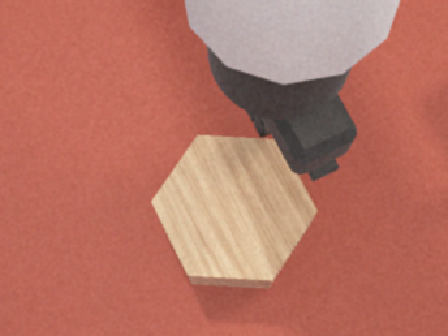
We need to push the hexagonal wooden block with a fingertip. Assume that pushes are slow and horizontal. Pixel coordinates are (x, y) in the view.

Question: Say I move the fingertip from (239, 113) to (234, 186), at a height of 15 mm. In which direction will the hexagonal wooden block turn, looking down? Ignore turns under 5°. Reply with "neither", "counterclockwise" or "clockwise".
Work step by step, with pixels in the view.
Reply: In the view, it goes mostly down.
The center of mass is at (234, 214).
The push's line passes through the center of mass.
Pushing down, through the center of mass, slides it with almost no turn.
Answer: neither
